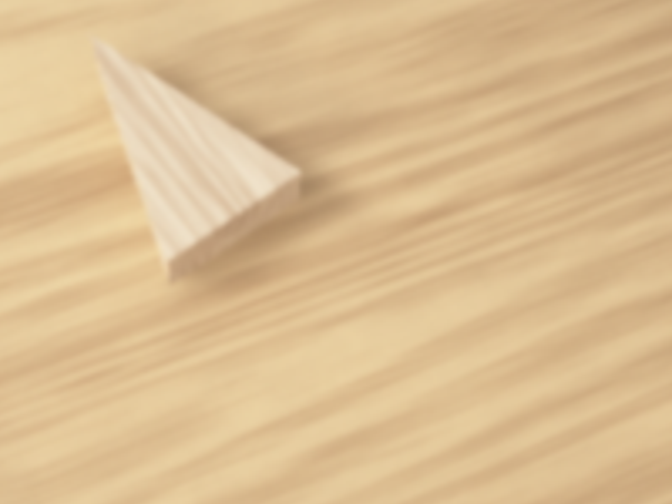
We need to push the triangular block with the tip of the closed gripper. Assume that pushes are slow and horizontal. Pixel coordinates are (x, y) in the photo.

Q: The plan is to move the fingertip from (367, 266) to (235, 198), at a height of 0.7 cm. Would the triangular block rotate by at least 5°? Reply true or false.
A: false
